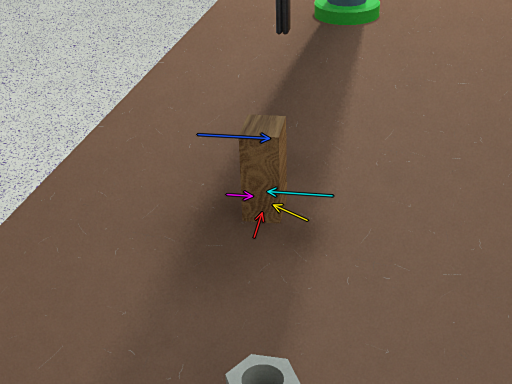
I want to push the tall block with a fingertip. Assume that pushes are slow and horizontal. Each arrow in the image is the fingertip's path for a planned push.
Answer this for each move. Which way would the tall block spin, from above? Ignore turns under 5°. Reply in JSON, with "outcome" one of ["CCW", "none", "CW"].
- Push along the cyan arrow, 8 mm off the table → {"outcome": "CCW"}
